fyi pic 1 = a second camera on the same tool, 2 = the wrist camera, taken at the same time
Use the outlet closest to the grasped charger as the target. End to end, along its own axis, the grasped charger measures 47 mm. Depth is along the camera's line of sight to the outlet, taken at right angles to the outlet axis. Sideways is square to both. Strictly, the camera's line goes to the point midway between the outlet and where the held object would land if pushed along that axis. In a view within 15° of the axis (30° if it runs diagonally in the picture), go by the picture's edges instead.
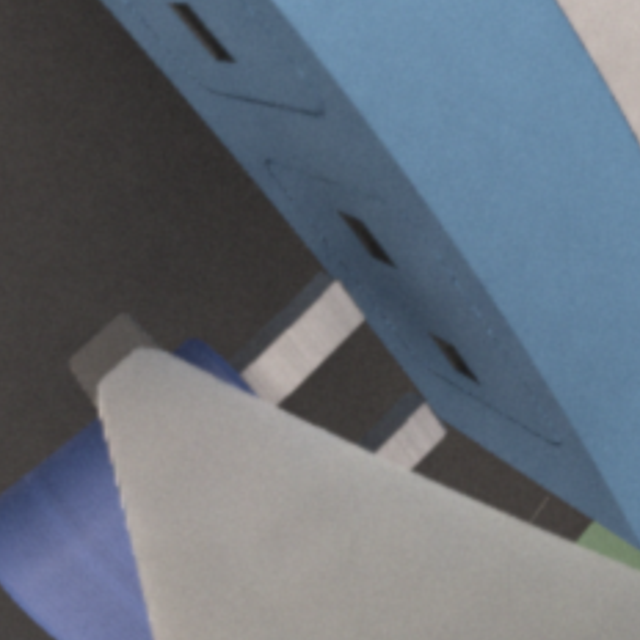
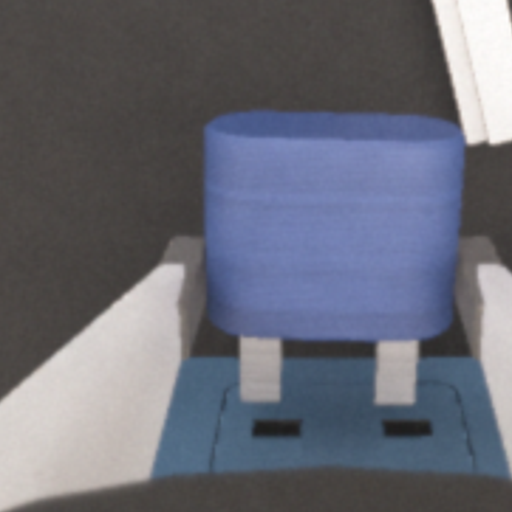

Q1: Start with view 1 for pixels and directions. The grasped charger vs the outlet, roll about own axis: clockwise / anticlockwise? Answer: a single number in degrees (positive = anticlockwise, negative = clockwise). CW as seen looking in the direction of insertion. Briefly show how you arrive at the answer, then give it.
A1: Across its tip, its midline runs from [331, 273] to [439, 424]
Matched to the outlet, that would run from [331, 273] to [439, 424]
So it's rolled about 0°
Final answer: 0
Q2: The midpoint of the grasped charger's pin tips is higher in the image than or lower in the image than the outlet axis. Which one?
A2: lower
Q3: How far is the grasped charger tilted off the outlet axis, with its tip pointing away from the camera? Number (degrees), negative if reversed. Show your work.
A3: If it were straight, the grasped charger would be seen about 81° from end-on
It's seen about 79° from end-on
Its tail end leans 81 - 79 = 2° nearer to the camera, so its tip points further from the camera
Final answer: 2
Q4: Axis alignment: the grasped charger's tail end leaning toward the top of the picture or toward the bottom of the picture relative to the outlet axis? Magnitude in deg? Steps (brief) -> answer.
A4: Tip at [390, 353]
30 mm back along its center line: [192, 536]
If it were straight, that would be at [194, 537]
The difference has a component of 1.5 px toward the top of the picture
At about 8.26 px/mm, that's 1.5 / 8.26 = 0.2 mm
Its tail end leans asin(0.2 / 30) = 0° that way
Final answer: 0 degrees
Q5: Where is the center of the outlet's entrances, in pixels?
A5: [413, 301]
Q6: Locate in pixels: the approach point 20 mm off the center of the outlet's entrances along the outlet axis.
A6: [289, 428]
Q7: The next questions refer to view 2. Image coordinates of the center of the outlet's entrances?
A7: [342, 428]
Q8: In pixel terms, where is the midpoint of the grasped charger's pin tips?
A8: [327, 399]
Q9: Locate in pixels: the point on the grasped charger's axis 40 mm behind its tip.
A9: [333, 169]
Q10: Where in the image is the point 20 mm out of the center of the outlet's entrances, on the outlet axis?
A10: [342, 322]
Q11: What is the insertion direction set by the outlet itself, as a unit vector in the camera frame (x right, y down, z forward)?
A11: [0.00, 0.97, 0.25]
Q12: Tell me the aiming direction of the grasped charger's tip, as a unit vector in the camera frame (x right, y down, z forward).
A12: [-0.03, 0.96, 0.28]
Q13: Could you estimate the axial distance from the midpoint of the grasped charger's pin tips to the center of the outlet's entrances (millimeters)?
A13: 5.9 mm
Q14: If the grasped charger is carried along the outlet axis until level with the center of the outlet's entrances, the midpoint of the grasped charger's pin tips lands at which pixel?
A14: [327, 429]
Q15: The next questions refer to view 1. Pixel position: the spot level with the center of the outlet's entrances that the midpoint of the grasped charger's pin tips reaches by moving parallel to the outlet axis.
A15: [425, 315]
